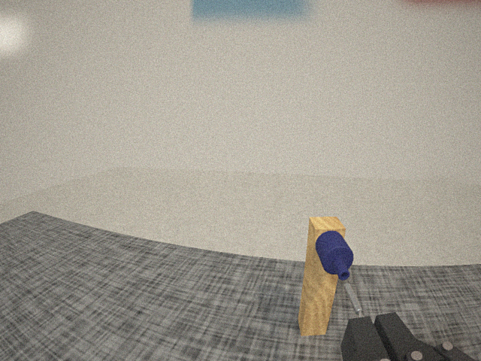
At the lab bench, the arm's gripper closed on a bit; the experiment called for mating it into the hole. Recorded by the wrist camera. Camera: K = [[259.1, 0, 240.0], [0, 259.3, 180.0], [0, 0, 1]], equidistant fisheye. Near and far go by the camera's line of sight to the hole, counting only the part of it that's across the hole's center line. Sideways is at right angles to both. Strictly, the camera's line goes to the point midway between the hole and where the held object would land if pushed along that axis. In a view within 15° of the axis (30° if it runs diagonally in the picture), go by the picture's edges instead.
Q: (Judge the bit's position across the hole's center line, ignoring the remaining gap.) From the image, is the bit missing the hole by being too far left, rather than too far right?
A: Yes
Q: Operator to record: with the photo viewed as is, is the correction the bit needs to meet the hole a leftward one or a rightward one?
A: Rightward
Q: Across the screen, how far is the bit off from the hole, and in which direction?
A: 1.2 mm to the left
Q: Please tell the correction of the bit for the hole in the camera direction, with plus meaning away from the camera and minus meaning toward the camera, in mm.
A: -2.0 mm
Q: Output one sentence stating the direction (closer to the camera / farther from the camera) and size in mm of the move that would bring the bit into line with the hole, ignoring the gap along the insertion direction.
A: Move it 2.0 mm closer to the camera.
